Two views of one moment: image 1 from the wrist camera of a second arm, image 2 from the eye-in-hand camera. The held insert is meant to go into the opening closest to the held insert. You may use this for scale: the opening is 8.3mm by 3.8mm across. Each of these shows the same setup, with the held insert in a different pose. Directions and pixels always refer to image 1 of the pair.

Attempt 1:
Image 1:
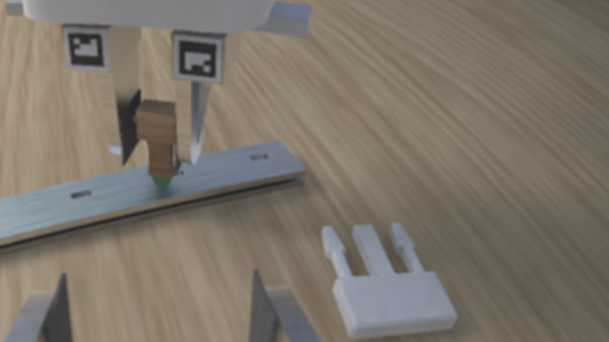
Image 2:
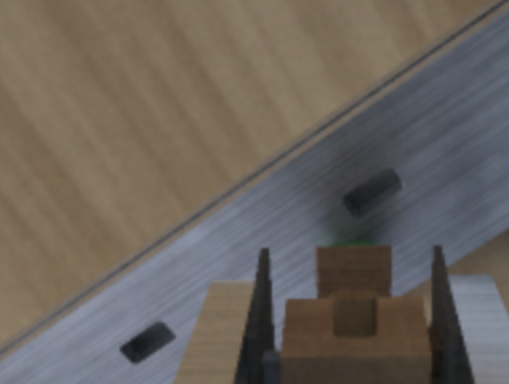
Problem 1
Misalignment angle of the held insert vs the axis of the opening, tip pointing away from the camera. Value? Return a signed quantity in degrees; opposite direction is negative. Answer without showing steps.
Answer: 0
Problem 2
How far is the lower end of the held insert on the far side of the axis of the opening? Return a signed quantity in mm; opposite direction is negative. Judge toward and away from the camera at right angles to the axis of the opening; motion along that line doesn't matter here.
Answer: -7.1
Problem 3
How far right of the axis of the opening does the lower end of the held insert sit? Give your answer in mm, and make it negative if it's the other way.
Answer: -5.0
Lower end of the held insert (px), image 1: [161, 183]
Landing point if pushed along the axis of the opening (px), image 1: [161, 184]

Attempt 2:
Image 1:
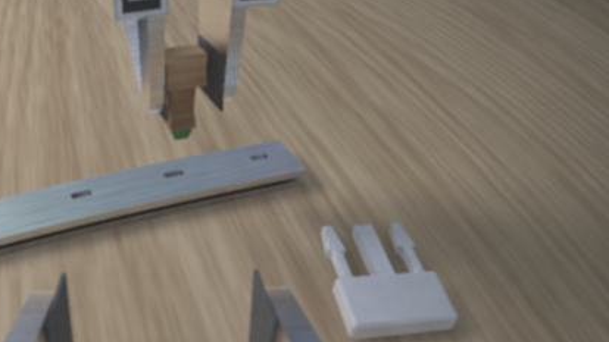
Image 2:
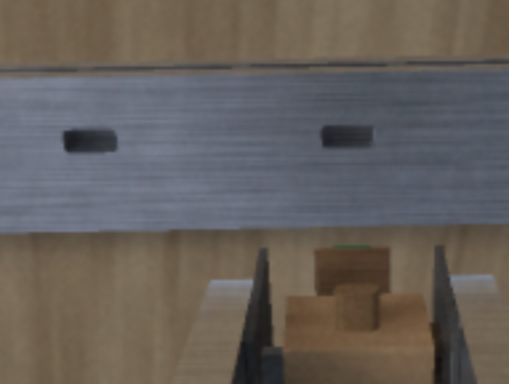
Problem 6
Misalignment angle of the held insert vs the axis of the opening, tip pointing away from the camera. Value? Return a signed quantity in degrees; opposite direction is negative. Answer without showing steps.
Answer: -2
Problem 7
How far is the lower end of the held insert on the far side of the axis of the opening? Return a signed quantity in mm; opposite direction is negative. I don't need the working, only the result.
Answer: -8.3
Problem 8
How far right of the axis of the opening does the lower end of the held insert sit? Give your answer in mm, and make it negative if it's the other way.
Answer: 3.0
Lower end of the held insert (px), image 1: [180, 138]
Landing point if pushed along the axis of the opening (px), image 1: [180, 185]

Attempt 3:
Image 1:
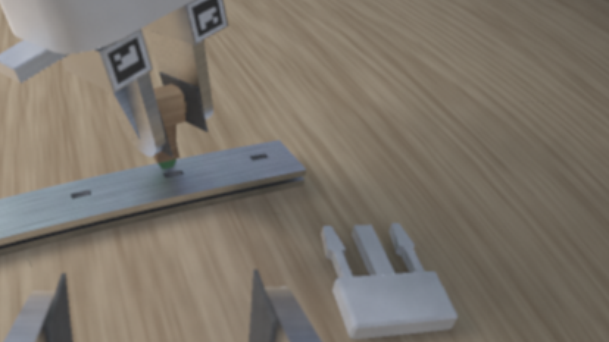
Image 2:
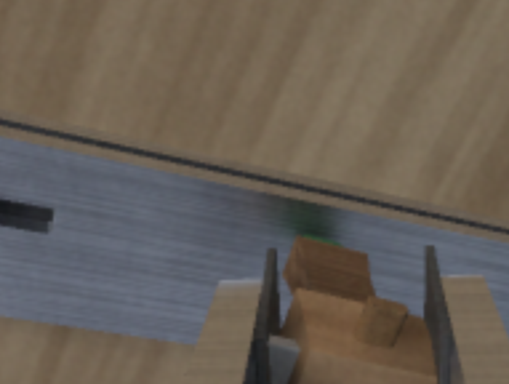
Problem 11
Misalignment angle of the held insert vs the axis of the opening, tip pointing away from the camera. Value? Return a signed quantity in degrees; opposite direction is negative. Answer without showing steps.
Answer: 1
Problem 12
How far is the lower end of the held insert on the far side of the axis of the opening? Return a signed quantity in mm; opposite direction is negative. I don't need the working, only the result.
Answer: 3.8
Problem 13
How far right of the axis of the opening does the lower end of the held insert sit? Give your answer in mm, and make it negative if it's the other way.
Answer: -2.6
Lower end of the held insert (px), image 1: [167, 167]
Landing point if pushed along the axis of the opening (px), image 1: [167, 168]

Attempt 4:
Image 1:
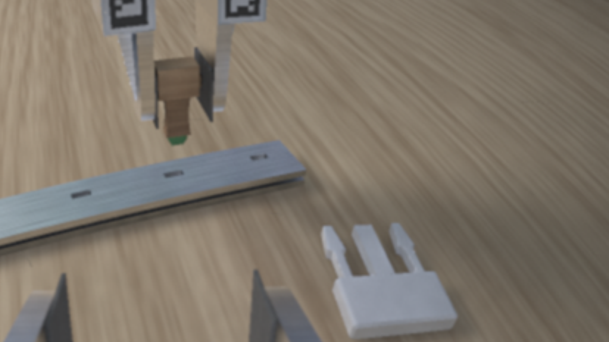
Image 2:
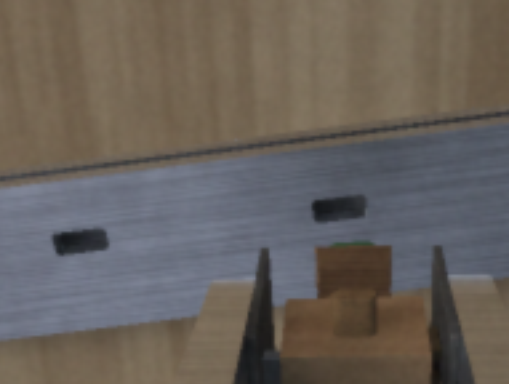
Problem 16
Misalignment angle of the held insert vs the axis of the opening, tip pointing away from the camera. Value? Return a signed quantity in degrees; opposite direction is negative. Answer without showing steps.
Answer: 0
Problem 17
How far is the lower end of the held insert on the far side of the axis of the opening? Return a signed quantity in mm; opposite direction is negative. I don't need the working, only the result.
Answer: 0.6
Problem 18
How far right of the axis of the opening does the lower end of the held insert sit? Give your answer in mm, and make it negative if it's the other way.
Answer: 1.6
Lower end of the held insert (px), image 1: [177, 143]
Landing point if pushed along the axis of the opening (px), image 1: [177, 173]

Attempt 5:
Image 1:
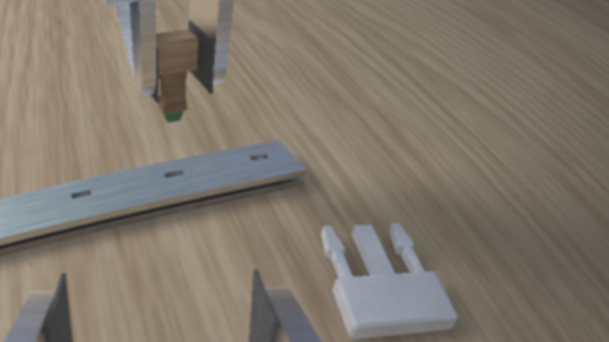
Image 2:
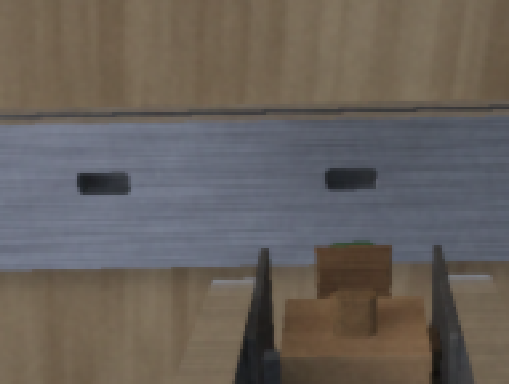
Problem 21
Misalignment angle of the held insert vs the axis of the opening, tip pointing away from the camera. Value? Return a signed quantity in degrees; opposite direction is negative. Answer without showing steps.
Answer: 0
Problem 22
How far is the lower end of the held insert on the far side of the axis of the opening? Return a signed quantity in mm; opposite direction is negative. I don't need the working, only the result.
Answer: 0.0
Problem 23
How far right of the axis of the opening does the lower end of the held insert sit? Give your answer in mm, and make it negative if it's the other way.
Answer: 0.0
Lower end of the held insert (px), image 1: [173, 120]
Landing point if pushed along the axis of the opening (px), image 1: [173, 173]

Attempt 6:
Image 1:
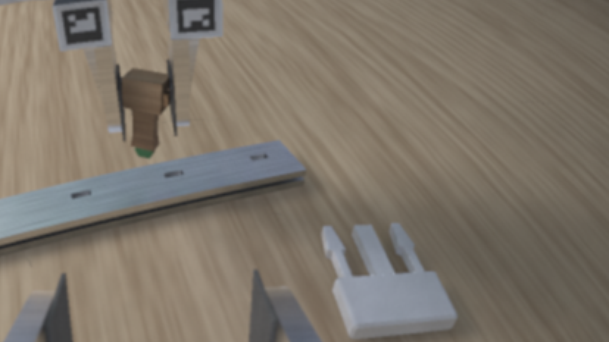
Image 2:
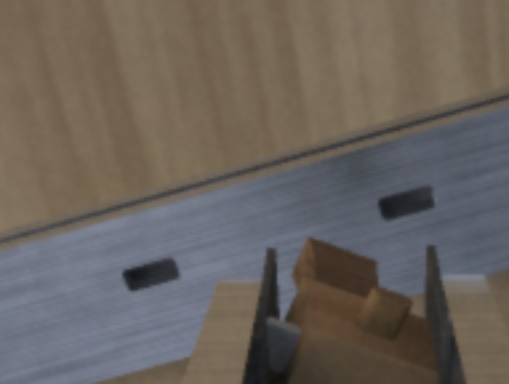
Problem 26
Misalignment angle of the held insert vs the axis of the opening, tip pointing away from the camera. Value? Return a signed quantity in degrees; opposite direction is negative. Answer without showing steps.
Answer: -1
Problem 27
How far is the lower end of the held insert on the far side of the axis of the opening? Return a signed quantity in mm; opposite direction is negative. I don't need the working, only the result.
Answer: -2.8
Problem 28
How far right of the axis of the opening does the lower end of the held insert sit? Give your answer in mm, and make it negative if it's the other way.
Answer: -11.7
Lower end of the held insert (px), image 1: [144, 156]
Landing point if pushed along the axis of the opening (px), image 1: [145, 178]
